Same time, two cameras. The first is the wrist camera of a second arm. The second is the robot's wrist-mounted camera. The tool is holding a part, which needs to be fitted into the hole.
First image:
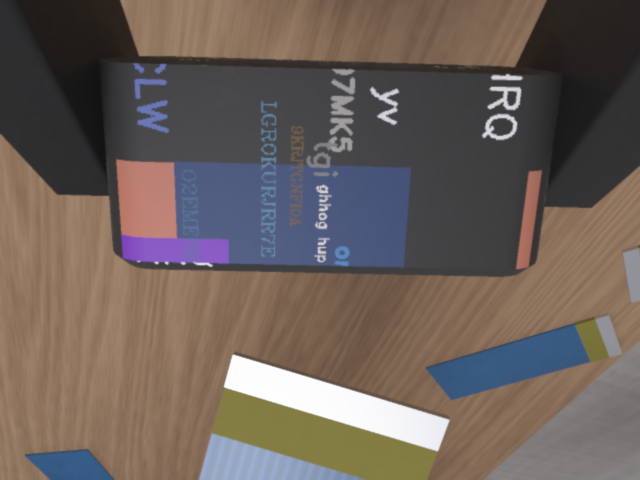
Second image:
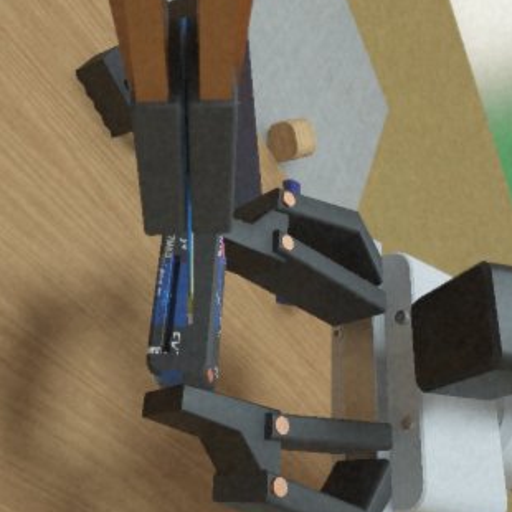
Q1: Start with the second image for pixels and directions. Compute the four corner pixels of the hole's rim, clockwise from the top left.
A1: x=172, y=255, x=180, y=255, x=169, y=352, x=161, y=352
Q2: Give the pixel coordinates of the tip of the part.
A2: x=190, y=278
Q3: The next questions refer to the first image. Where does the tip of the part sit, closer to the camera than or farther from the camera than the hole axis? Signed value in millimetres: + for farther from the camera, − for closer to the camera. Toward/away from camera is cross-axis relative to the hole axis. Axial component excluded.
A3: -6.5
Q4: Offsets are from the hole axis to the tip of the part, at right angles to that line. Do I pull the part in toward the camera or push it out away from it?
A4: Push it out away from the camera, 6.5 mm.
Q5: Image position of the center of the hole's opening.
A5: x=349, y=242
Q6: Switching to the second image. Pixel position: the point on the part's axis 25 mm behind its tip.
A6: x=188, y=202
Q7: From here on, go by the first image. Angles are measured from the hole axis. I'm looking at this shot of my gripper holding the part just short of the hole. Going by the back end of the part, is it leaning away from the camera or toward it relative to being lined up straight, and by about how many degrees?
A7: Toward the camera, 5°
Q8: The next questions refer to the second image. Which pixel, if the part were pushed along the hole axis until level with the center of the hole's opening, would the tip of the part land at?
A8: x=196, y=301
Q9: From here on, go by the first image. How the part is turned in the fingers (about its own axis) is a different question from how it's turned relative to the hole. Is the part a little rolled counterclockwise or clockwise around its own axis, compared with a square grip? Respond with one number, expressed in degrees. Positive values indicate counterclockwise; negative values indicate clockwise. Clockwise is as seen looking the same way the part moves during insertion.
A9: -1
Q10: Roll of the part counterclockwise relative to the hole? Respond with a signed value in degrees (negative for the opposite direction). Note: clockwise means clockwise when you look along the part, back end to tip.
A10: 6
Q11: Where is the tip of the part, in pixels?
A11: x=341, y=385
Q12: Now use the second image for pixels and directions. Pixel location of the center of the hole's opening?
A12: x=171, y=302
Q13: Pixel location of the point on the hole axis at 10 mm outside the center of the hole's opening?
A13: x=165, y=287
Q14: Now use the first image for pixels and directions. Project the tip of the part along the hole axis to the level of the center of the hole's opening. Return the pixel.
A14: x=346, y=261
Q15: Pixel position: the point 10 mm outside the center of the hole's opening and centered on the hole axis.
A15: x=346, y=322
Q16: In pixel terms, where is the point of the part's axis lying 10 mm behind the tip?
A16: x=316, y=462
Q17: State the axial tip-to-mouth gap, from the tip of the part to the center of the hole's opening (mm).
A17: 14.6
